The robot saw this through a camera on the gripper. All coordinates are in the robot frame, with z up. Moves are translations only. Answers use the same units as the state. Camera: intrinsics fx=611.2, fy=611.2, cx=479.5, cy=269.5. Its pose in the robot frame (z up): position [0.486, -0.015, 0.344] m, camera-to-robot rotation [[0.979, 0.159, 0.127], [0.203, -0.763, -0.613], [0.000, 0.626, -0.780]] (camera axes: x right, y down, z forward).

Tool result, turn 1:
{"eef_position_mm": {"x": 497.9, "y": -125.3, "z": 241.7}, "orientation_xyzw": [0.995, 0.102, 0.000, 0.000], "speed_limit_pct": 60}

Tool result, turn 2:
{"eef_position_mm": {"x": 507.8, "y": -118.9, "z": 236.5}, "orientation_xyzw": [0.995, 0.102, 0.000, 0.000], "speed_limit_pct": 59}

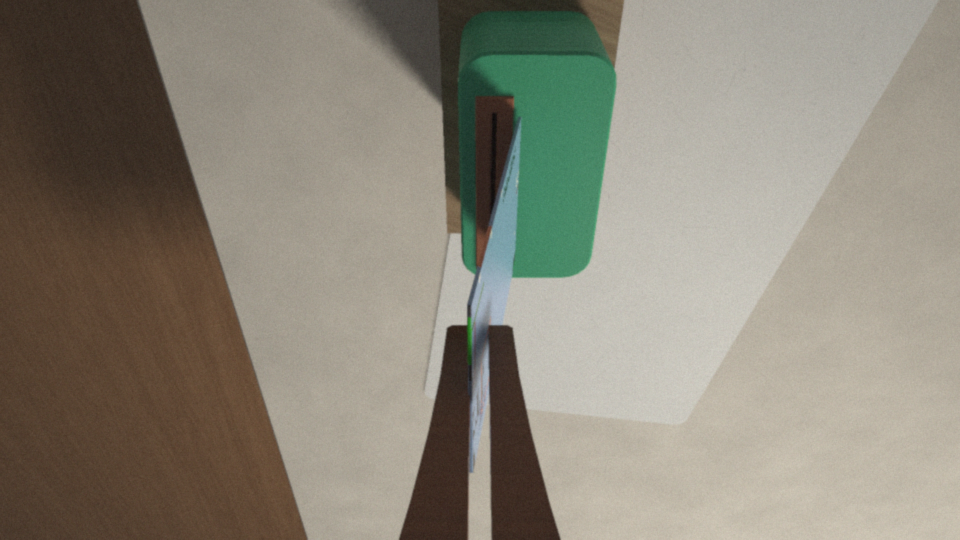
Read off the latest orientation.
[0.995, 0.102, 0.000, 0.000]

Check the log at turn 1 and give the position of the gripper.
{"x": 497.9, "y": -125.3, "z": 241.7}

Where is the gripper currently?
{"x": 507.8, "y": -118.9, "z": 236.5}

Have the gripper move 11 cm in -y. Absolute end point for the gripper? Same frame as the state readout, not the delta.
{"x": 507.8, "y": -228.9, "z": 236.5}

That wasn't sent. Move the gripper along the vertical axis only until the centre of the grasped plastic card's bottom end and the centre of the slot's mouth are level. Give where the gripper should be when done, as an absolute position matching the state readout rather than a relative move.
{"x": 507.8, "y": -118.9, "z": 236.0}
